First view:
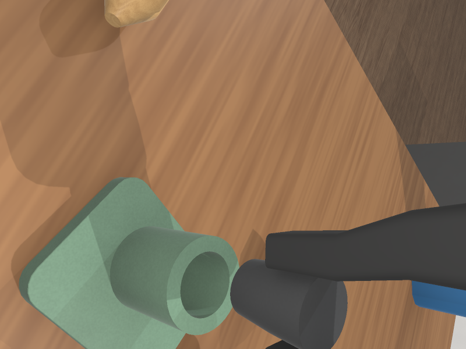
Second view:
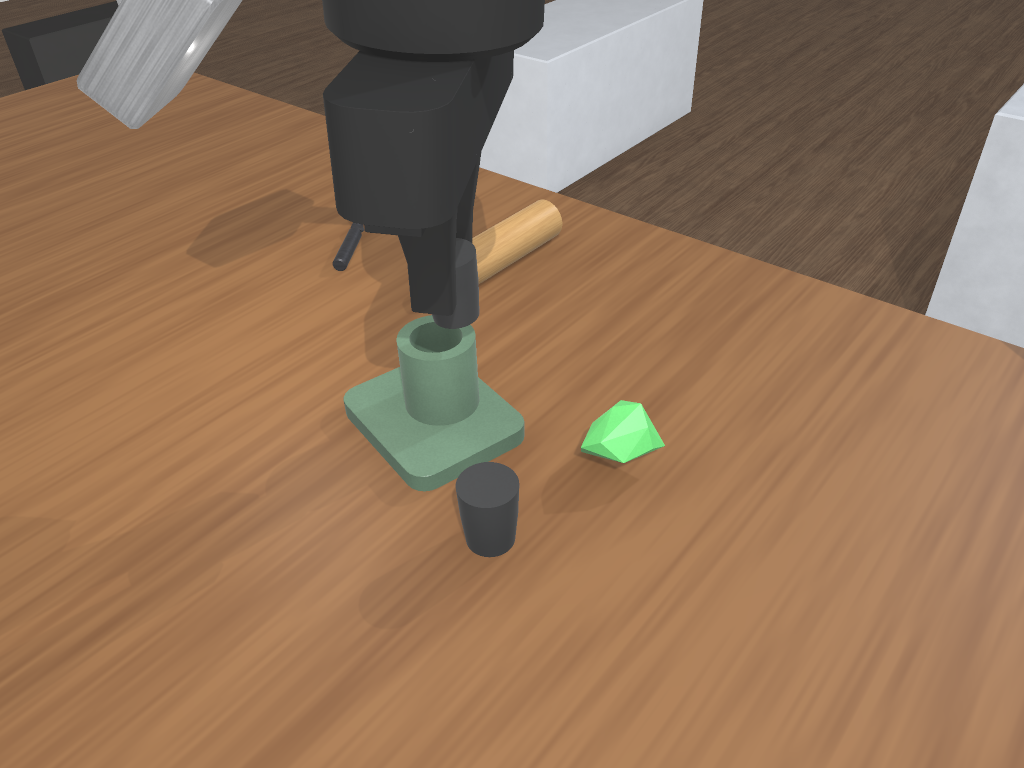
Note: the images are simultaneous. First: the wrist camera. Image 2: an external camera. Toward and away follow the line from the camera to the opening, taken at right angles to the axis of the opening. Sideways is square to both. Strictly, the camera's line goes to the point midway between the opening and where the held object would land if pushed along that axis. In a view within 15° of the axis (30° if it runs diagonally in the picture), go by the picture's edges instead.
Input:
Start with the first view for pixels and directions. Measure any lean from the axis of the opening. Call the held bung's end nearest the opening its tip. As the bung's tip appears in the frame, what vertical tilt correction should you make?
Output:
Tip tilted down

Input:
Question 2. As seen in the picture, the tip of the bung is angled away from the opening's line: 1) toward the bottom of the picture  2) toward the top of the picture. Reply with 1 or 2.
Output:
2

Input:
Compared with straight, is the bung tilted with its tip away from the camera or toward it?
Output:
It's tilted with its tip away from the camera.

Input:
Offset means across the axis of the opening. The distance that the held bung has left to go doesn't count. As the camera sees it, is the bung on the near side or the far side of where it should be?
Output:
the far side

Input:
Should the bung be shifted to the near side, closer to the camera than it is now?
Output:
Yes

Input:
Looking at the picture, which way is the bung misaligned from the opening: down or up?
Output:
Up

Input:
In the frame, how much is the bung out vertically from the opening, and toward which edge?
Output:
3 mm, toward the top edge

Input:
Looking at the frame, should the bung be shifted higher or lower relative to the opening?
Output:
Lower
